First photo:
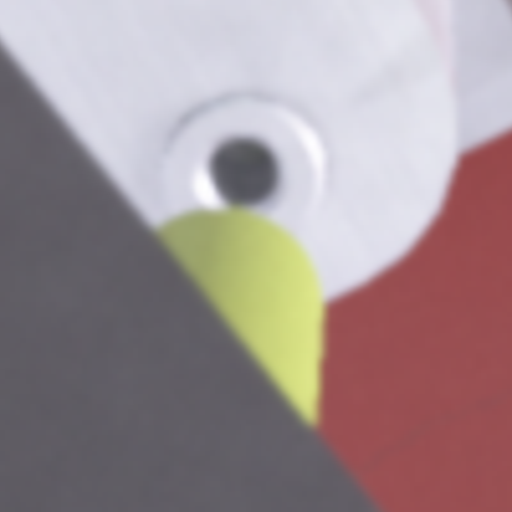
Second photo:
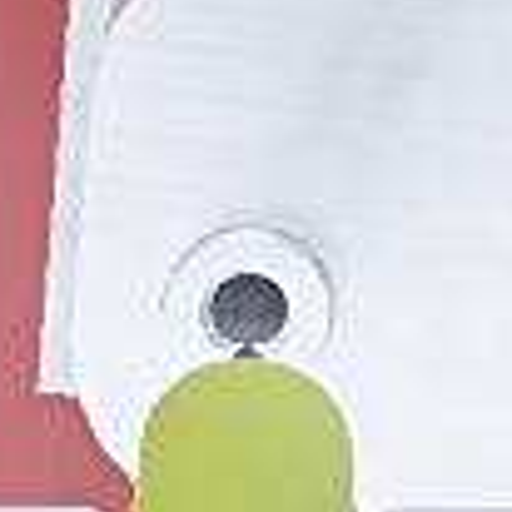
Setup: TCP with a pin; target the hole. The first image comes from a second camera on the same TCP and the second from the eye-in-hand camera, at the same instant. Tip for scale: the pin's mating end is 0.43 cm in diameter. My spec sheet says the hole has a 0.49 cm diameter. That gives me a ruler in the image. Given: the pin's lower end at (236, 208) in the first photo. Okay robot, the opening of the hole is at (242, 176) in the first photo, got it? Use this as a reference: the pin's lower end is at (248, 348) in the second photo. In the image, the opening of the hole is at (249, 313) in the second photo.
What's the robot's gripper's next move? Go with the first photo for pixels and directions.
It's lined up and straight, so guide it straight in.

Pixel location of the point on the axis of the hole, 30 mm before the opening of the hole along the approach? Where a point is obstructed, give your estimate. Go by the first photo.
(213, 363)

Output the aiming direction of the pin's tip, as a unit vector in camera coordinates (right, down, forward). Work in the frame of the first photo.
[0.03, -0.37, 0.93]

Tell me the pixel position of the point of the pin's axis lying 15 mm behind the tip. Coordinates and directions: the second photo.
(246, 454)

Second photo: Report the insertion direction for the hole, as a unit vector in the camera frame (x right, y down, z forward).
[-0.04, -0.40, 0.91]

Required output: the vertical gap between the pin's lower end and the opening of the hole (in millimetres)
5.7

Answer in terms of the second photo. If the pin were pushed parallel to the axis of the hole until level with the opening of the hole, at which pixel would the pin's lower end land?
(249, 311)

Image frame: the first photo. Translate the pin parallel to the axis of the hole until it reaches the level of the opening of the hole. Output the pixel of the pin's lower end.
(241, 177)
